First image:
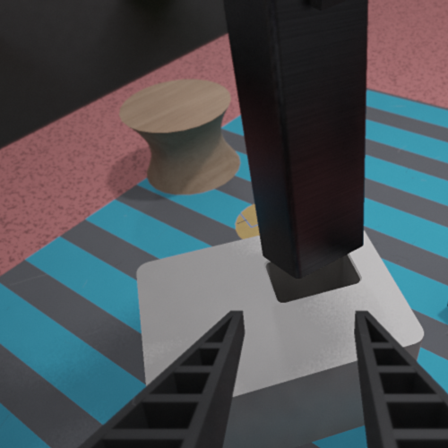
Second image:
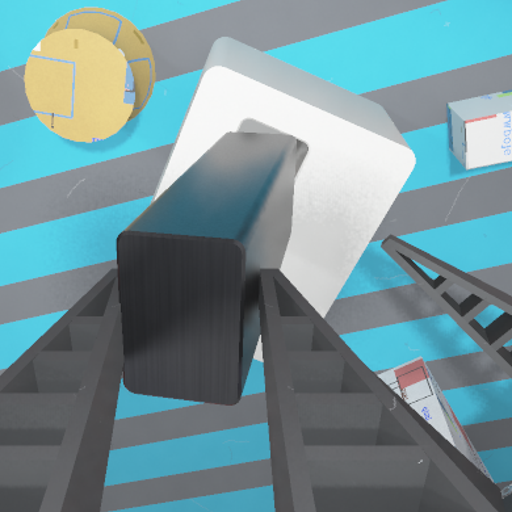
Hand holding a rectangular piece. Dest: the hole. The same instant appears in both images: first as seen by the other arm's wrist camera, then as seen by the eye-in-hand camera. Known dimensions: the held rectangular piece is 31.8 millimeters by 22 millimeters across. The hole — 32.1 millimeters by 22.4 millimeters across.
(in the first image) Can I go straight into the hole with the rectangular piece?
No. Tilt the rectangular piece's back end 11° toward the viewer, pivoting on its tip. Twist it 23° clockwise, as seen from its back end. Shift the rectangular piece 1.0 mm to the left. Then slide it straight in.
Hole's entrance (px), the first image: (311, 271)
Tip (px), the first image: (313, 250)
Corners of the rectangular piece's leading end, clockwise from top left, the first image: (262, 255), (326, 225), (364, 245), (297, 280)
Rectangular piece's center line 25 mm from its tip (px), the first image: (309, 184)
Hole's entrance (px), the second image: (256, 177)
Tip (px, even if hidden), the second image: (257, 186)
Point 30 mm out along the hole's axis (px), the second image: (257, 216)
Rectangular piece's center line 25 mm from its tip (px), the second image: (244, 209)
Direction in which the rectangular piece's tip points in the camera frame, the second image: [0.20, -0.39, 0.90]
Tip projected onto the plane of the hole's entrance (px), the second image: (257, 174)
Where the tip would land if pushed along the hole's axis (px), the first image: (314, 270)

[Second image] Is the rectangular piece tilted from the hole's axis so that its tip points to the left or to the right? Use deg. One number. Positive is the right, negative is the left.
8
